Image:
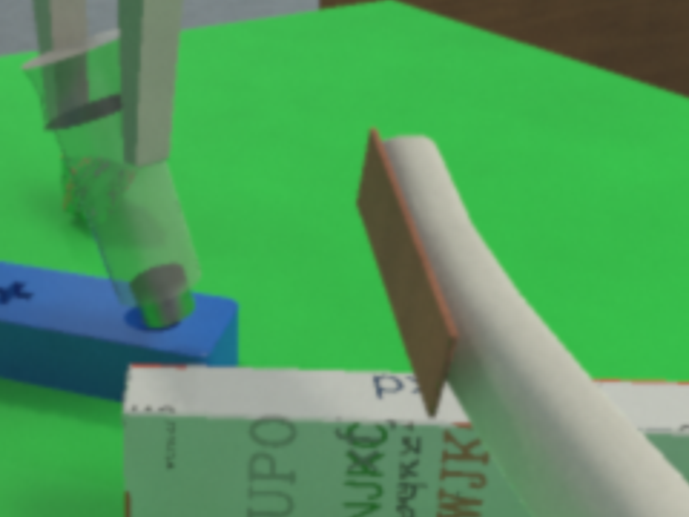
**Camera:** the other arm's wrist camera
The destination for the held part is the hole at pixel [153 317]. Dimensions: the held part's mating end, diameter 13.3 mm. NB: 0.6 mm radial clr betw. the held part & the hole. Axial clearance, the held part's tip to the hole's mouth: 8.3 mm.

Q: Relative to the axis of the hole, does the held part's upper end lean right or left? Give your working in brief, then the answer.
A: Lower end at [169, 315]
50 mm back along its center line: [100, 118]
If it were straight, that would be at [167, 114]
The difference has a component of 67.7 px left
At about 4.47 px/mm, that's 67.7 / 4.47 = 15.1 mm
Its upper end leans asin(15.1 / 50) = 18° that way, so its lower end points right
So: left

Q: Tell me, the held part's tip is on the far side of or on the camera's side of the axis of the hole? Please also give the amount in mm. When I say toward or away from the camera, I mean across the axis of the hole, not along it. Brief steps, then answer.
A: Lower end at [169, 315], hole at [153, 317]
Gap along the axis ≈ 8.3 mm
Pushed straight in, it lands at [170, 345]
Its miss has a component of 28.3 px towards the camera
Scale that way ≈ 2.04 px/mm
Offset = 28.3 / 2.04 = 13.9 mm
So: camera's side, 13.9 mm

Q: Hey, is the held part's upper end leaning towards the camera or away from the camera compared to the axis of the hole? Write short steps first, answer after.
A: If it were straight, the held part would be seen about 61° from end-on
It's seen about 70° from end-on
Its upper end leans 70 - 61 = 9° away from the camera, so its lower end points towards the camera
So: away

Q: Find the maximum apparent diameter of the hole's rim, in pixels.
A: 58 px

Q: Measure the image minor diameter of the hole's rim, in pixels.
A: 28 px

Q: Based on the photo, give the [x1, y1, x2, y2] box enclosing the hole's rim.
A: [123, 303, 182, 332]

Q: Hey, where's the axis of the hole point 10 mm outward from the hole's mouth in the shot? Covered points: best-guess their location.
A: [152, 281]

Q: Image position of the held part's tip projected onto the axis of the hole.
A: [152, 287]
